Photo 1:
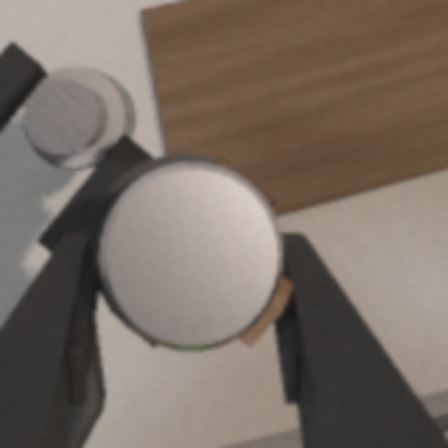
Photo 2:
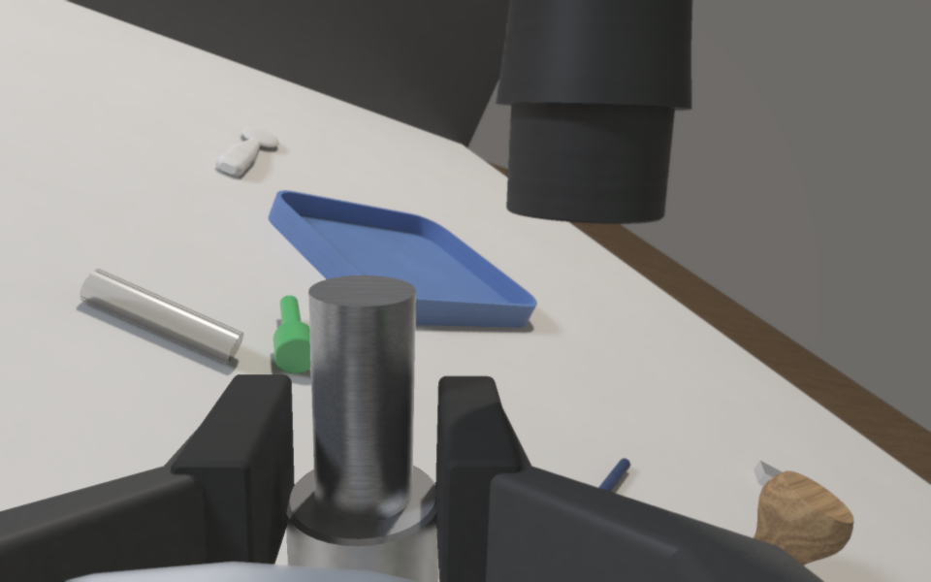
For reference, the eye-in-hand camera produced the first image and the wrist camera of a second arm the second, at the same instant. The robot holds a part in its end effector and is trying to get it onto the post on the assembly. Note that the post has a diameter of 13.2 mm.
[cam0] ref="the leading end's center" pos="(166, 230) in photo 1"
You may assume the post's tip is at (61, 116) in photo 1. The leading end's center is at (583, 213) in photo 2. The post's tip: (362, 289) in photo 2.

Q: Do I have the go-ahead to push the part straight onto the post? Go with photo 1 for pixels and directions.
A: Not yet. Tilt the part's rear end 2.6° left and 3.1° down in the image, pivoting on its leading end. Move the part 19 mm left and 19 mm up in the image. Then slide it straight on.
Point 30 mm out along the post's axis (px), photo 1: (41, 115)
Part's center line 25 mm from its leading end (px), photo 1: (171, 235)
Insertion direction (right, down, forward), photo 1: [-0.02, 0.15, 0.99]
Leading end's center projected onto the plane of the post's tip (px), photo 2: (576, 299)
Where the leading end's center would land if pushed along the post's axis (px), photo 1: (167, 224)

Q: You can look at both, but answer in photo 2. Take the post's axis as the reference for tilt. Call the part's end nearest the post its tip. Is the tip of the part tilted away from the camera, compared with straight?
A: No

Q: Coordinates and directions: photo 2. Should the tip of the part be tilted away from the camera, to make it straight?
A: Yes
